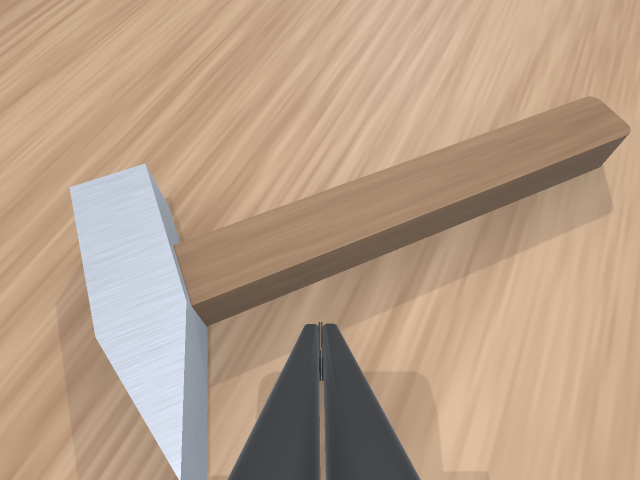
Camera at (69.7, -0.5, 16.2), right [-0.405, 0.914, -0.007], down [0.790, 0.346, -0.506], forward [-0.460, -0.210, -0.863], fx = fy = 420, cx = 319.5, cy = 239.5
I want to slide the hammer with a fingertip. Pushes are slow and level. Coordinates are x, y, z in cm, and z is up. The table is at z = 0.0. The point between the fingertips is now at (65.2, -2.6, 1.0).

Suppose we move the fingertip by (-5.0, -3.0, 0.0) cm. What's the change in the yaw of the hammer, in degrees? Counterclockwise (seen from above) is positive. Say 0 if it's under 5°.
28

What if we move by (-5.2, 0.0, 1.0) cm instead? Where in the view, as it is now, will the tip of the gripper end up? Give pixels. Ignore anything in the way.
(371, 212)

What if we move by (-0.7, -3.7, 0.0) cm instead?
(243, 280)

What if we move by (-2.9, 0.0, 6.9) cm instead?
(363, 152)
